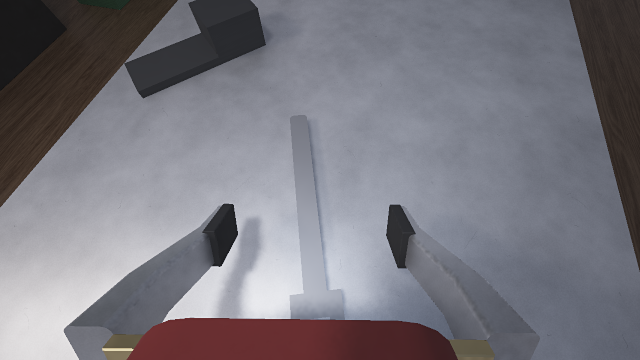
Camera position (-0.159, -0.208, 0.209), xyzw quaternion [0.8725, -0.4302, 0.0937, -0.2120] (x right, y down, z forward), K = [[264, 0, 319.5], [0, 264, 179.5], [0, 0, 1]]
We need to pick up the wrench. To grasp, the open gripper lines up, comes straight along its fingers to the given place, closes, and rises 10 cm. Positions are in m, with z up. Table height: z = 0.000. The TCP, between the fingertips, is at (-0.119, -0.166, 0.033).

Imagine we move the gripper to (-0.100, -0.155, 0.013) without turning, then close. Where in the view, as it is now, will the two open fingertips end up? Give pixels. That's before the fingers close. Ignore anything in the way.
(251, 201) and (383, 202)

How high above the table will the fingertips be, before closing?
0.013 m

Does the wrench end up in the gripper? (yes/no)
yes

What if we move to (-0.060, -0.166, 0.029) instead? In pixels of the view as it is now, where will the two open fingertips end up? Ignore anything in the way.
(292, 163) and (426, 163)

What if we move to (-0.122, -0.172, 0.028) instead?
(241, 229) and (391, 230)

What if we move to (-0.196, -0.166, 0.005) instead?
(168, 316) and (320, 319)

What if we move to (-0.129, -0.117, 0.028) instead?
(184, 194) and (323, 194)

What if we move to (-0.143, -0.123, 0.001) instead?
(190, 223) and (318, 224)

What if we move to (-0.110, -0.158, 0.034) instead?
(238, 202) and (386, 203)

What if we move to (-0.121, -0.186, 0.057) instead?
(246, 229) and (425, 230)

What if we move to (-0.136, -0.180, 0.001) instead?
(245, 260) and (382, 261)
